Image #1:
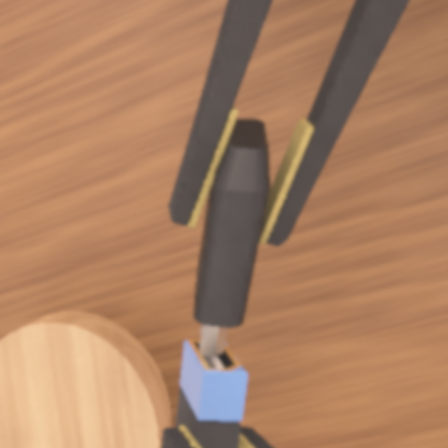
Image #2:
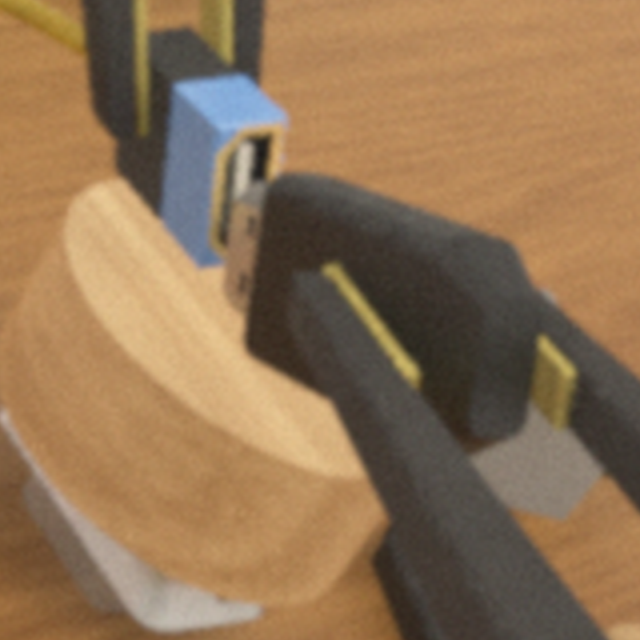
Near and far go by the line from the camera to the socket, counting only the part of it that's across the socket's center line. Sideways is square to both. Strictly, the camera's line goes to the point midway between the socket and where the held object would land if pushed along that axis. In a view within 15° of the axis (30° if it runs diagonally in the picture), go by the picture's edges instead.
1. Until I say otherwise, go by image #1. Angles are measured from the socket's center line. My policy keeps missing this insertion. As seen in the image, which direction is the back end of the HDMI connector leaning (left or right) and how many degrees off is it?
Right, 3 degrees

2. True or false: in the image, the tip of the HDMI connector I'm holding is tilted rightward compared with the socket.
False

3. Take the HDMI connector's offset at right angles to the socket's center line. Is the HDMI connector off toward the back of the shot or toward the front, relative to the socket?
Toward the back

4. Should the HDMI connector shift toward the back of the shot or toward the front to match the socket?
Toward the front

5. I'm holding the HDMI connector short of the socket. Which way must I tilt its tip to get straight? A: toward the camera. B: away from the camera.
A

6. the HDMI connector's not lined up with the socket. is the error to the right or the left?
to the left

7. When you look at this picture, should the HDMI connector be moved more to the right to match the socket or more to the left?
right

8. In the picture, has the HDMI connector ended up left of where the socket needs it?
Yes

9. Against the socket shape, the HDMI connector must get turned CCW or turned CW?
CCW

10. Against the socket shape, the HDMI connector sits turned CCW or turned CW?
CW

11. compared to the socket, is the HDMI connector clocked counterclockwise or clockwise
clockwise
